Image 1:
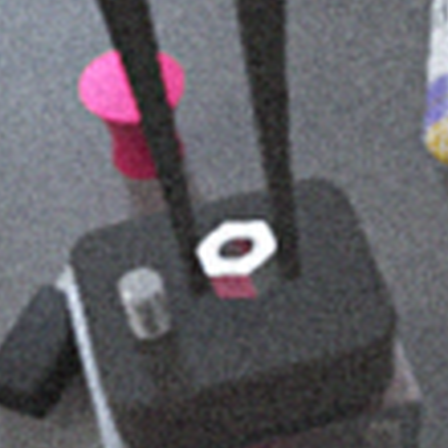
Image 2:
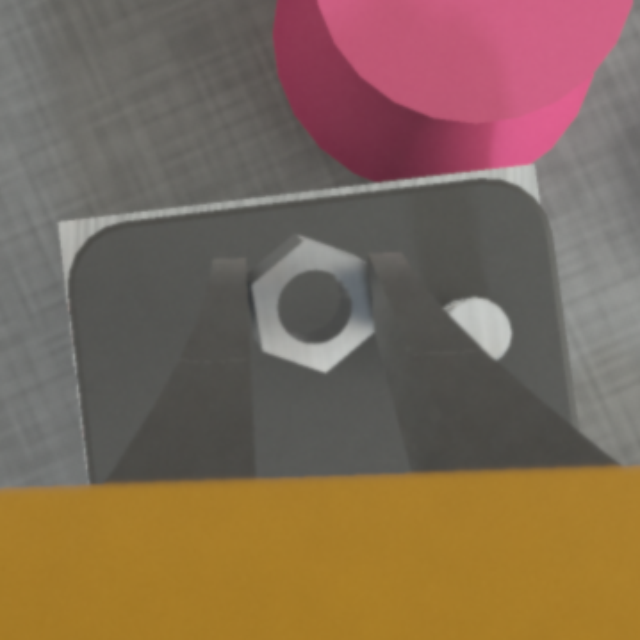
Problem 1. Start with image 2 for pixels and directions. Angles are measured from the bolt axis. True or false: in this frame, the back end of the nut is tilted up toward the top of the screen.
False
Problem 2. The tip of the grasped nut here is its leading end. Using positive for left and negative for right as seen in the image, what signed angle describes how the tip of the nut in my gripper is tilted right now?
8°
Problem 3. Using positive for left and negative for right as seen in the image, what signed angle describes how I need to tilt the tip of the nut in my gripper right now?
-8°
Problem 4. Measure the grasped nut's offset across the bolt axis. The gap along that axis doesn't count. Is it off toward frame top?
Yes
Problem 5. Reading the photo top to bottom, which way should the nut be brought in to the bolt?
Toward the bottom
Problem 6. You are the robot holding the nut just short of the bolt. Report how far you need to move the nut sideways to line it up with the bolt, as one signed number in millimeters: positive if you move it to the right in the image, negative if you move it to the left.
+19.8 mm
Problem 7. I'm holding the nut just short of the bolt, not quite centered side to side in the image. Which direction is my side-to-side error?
Leftward.
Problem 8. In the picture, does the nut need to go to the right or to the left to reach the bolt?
It needs to go to the right.
